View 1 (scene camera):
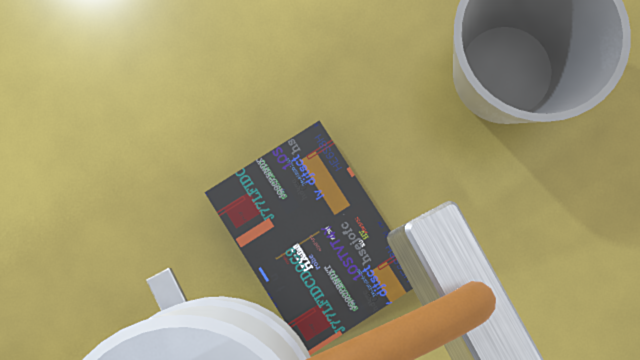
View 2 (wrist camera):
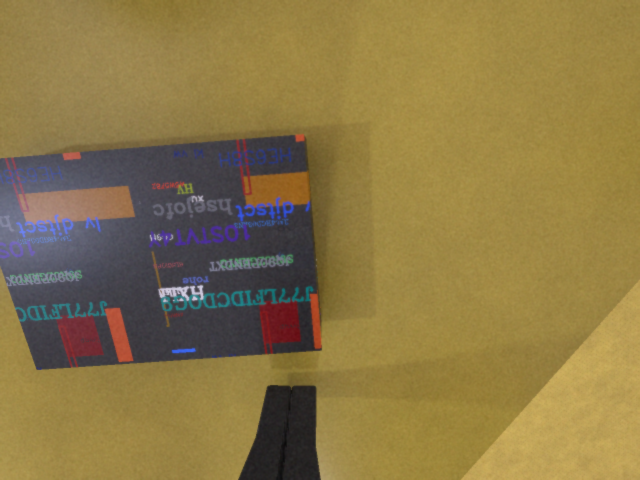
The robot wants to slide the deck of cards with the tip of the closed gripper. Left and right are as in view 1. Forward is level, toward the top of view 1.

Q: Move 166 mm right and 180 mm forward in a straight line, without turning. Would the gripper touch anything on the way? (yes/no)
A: yes
